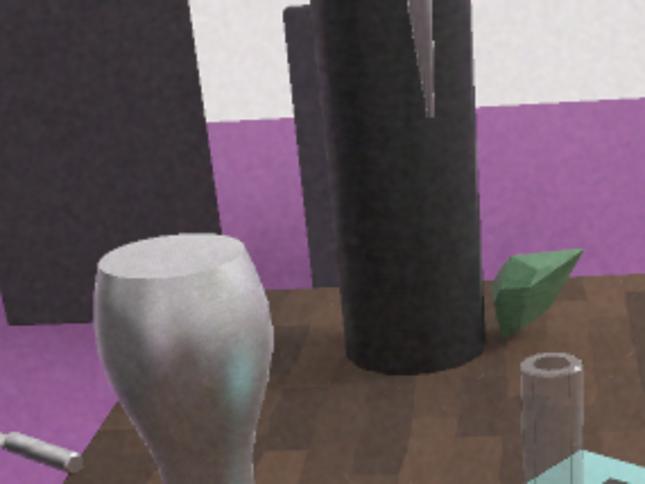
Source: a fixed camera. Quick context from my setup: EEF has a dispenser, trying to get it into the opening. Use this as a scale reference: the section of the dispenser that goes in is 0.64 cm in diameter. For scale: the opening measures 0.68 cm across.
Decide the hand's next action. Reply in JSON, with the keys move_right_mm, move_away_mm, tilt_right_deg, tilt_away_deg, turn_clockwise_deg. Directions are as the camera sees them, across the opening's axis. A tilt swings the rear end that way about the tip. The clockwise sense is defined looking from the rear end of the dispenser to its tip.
{"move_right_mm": 19.9, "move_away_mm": -14.7, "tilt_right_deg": 2, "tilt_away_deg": -1, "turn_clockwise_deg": 0}

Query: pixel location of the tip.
[430, 117]

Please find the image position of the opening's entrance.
[551, 363]

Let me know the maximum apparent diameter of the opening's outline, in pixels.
37 px

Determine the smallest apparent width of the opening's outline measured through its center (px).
14 px

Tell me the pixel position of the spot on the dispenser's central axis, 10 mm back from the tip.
[425, 58]

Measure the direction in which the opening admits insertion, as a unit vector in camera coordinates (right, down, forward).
[0.07, 0.87, 0.49]

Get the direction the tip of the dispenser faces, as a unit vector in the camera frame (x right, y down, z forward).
[0.11, 0.88, 0.46]

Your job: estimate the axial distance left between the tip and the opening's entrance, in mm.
42.1 mm

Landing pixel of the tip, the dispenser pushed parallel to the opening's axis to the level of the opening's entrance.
[444, 340]
